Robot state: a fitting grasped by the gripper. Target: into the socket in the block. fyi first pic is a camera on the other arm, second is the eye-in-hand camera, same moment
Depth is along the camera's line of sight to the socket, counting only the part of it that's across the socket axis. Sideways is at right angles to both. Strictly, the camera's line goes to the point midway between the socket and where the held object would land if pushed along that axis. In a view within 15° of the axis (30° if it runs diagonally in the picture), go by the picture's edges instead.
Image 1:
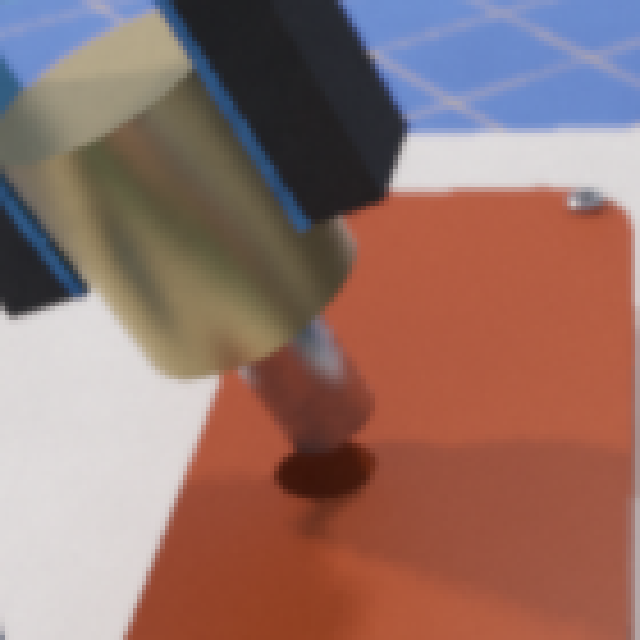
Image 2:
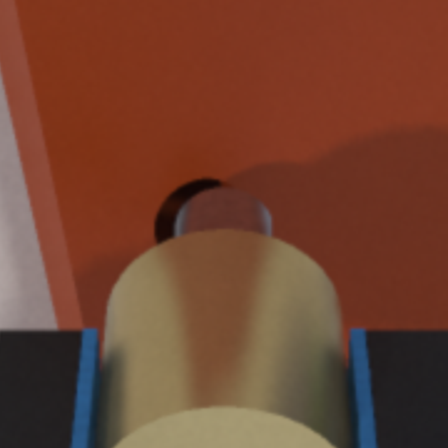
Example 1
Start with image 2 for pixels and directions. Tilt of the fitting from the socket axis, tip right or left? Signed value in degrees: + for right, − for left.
21
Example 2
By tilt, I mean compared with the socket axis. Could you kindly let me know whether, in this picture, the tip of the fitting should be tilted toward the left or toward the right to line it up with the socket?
The tip should be tilted toward the left.
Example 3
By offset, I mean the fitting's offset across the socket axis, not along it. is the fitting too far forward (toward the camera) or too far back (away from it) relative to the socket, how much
too far forward, 1.0 mm
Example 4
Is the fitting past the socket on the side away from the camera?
No
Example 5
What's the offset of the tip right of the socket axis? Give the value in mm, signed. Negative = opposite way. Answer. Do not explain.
1.6
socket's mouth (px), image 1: [325, 468]
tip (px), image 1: [333, 420]
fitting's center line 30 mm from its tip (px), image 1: [145, 143]
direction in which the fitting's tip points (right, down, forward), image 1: [0.39, 0.65, 0.65]
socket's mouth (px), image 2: [200, 222]
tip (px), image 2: [224, 225]
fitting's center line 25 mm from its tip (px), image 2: [224, 409]
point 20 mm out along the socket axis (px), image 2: [275, 329]
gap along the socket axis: 4.2 mm
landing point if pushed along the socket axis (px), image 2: [209, 205]
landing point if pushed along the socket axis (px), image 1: [340, 458]
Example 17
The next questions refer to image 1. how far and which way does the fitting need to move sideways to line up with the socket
1.5 mm left
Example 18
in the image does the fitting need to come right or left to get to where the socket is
left
